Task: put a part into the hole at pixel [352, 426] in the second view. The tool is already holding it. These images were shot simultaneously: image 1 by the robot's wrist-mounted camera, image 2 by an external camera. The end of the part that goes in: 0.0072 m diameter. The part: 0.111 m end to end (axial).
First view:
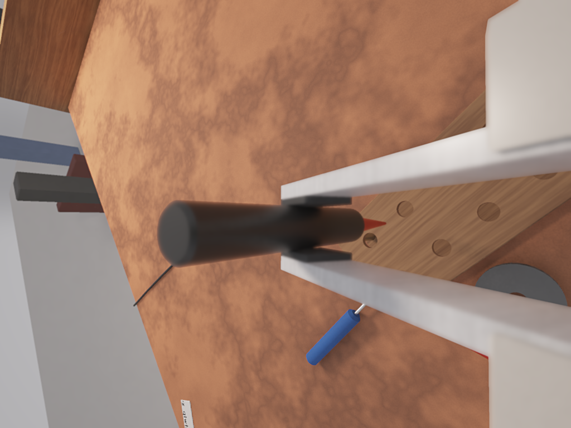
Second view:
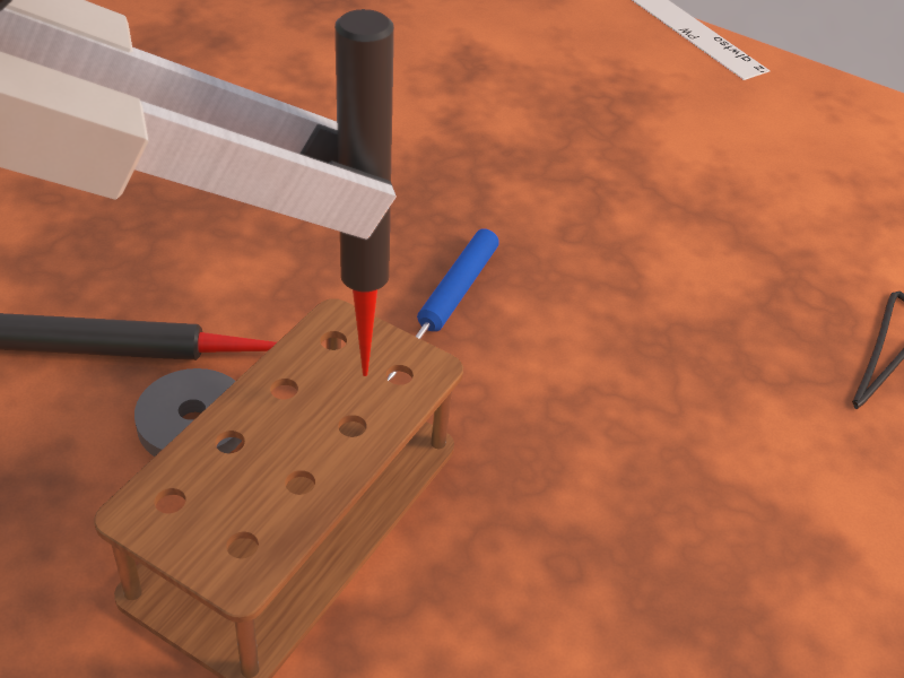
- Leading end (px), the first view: (384, 223)
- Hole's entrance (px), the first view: (404, 209)
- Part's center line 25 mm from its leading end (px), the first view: (363, 224)
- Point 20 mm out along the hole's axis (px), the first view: (390, 208)
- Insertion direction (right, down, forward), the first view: [0.63, 0.01, 0.78]
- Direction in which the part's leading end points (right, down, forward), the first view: [0.61, 0.01, 0.79]
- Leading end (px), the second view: (365, 374)
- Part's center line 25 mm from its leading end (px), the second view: (365, 312)
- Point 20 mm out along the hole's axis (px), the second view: (353, 379)
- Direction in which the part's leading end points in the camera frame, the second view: [-0.06, 0.70, 0.71]
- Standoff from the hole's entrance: 13.3 mm
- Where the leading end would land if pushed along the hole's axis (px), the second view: (364, 405)
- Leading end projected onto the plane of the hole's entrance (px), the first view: (394, 223)

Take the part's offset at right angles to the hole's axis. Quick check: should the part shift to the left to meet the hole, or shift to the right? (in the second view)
It should shift to the left.

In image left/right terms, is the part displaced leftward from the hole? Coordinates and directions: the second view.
No

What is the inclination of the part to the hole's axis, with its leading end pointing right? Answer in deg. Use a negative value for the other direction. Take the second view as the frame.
1

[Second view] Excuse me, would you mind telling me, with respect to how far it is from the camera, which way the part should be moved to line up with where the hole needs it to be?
Nearer the camera

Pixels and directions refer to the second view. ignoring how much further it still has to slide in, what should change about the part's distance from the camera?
make it closer

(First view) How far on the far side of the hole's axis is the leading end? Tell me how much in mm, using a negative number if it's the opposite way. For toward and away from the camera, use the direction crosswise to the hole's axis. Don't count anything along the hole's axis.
5.0
